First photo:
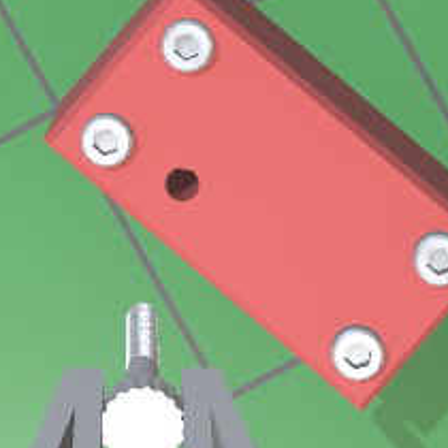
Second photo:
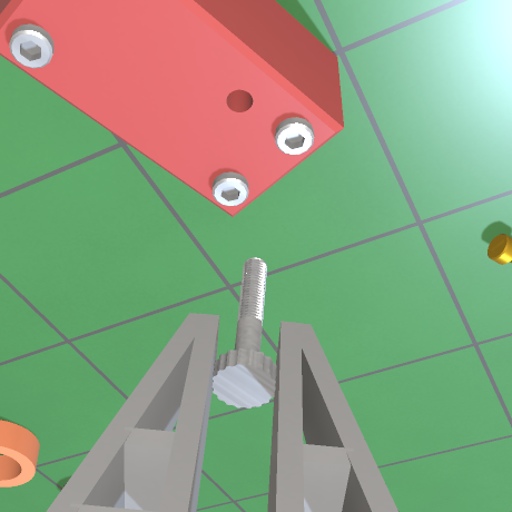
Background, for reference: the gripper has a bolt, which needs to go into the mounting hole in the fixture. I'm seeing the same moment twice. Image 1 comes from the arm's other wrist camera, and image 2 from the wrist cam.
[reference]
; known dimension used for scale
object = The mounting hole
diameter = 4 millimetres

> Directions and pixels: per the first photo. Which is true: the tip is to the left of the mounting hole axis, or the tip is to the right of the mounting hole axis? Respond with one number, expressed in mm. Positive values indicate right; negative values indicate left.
-2

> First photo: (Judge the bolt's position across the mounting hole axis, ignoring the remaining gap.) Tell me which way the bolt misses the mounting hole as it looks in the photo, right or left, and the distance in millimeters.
Left, 2 millimeters

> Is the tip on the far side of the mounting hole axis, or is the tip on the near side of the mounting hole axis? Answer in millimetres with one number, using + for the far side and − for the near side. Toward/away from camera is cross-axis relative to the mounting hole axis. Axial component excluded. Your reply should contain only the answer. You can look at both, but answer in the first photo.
+2

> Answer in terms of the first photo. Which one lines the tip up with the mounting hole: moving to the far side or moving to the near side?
Near side

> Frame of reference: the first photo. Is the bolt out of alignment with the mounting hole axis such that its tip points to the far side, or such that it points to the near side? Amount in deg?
Near side, 5°

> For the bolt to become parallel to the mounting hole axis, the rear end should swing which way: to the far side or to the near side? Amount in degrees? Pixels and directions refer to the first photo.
Near side, 5°
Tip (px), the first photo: (142, 316)
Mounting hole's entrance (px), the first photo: (182, 184)
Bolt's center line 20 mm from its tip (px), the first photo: (142, 426)
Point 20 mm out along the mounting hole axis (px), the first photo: (174, 240)
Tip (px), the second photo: (255, 266)
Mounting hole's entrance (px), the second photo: (239, 101)
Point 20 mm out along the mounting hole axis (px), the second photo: (237, 190)
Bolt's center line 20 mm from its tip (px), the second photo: (243, 386)
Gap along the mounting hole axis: 36 mm
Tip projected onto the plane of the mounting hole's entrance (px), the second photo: (255, 90)
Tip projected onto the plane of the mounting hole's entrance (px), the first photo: (162, 201)
